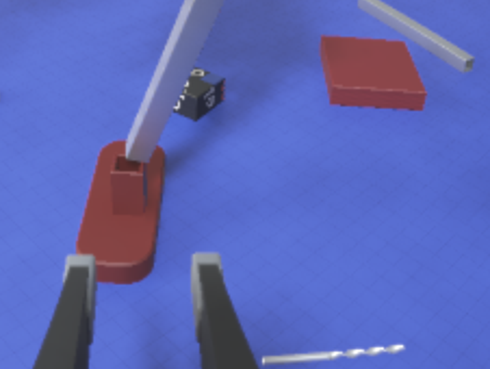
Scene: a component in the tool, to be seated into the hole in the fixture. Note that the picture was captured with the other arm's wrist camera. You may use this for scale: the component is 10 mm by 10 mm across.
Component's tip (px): (137, 151)
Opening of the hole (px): (128, 163)
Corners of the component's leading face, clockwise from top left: (126, 139), (149, 143), (148, 163), (125, 159)
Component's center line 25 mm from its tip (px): (153, 115)
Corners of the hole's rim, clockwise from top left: (118, 155), (141, 156), (139, 171), (114, 170)
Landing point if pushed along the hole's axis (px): (137, 158)
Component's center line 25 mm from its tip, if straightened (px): (135, 101)
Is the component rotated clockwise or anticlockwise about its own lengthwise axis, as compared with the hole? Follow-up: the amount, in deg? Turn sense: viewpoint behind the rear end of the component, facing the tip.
Can't tell exactly from this view: probably between 18.0° clockwise and 17.0° anticlockwise. A closer look or another angle would help.
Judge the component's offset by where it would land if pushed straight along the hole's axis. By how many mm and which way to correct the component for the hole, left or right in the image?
4.0 mm left
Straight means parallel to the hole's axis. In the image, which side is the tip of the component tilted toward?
Left
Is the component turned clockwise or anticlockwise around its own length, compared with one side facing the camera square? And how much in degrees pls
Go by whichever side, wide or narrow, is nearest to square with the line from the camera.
Hard to tell from this view: probably between 9.0° clockwise and 26.0° anticlockwise. I'd look again from closer, or from another side.
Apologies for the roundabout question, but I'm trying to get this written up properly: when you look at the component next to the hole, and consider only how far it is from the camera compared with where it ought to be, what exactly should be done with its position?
Move it closer to the camera
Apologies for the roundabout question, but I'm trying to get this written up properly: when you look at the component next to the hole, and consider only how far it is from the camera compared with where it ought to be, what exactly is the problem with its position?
It's too far from the camera
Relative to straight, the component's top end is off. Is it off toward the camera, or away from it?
toward
